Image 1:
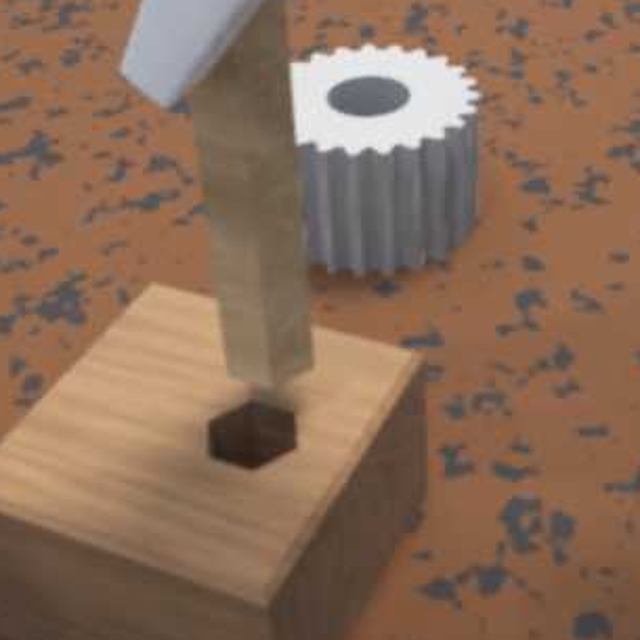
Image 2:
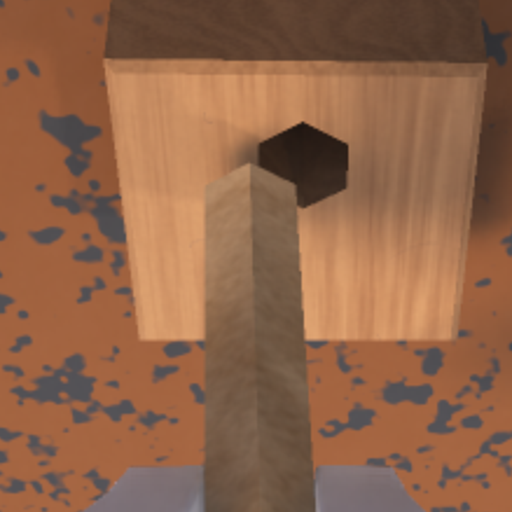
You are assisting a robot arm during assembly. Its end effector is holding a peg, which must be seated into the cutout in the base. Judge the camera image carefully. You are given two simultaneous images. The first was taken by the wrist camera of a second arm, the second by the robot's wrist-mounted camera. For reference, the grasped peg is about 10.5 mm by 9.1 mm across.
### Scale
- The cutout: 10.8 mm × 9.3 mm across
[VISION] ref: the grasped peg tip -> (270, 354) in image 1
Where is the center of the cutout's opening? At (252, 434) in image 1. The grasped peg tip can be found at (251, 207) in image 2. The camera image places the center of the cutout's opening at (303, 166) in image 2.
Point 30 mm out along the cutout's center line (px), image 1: (220, 196)
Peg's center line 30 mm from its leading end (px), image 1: (244, 111)
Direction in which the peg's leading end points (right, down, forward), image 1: [0.03, 0.79, 0.62]
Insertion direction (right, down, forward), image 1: [0.04, 0.81, 0.59]
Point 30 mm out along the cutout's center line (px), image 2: (306, 367)
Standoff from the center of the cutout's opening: 6.7 mm
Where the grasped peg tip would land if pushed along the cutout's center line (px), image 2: (252, 166)
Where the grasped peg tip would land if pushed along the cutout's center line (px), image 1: (275, 401)

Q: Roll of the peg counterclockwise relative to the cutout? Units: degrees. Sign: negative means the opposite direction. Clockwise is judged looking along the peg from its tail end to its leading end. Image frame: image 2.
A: 0

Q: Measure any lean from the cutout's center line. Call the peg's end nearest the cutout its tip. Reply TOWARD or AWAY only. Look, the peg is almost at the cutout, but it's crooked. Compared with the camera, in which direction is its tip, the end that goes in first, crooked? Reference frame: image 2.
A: AWAY

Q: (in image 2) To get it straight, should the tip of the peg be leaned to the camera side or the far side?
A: Lean it 2° to the camera side.

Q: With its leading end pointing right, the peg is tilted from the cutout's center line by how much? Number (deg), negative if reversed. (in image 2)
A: -2

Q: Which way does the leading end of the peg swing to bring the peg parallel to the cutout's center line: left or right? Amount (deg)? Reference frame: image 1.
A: 0°

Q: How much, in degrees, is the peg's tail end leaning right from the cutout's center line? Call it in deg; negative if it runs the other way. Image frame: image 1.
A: 0
